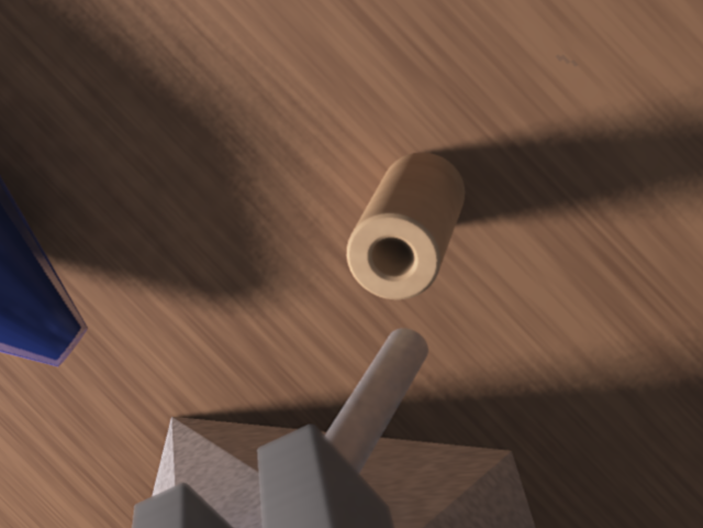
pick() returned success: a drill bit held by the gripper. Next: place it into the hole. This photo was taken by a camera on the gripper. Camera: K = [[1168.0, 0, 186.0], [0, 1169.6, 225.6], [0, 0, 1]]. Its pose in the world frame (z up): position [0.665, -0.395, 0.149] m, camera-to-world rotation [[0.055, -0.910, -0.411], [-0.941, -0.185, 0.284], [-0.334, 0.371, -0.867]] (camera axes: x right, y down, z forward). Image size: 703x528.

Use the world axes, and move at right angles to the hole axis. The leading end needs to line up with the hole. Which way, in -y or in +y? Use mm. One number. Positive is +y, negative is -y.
3.9

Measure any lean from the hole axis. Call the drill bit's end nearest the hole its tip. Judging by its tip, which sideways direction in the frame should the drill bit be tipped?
Left

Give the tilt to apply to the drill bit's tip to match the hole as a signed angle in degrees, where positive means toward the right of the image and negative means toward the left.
-6°

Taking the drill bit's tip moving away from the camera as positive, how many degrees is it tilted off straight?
-8°

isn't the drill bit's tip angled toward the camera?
yes

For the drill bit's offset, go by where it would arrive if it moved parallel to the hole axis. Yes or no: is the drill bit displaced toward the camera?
No

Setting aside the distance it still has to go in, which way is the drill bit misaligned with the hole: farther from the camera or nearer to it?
Farther

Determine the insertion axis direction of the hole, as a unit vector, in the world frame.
[0.00, 0.00, -1.00]

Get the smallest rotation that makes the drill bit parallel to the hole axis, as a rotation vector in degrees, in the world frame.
[8, 6, 0]

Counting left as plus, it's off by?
-5.5 mm

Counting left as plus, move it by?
5.5 mm

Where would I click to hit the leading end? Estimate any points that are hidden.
(409, 344)

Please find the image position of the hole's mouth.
(392, 258)

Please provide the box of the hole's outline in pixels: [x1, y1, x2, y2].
[371, 238, 413, 278]

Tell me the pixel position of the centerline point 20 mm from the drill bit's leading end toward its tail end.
(347, 444)

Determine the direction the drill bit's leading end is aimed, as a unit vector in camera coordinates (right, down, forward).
[0.46, -0.44, 0.77]

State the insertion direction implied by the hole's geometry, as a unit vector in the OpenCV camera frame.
[0.33, -0.37, 0.87]

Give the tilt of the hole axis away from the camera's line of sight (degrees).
26°

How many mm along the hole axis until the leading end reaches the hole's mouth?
4.9 mm

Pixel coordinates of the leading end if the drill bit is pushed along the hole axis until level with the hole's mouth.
(416, 325)
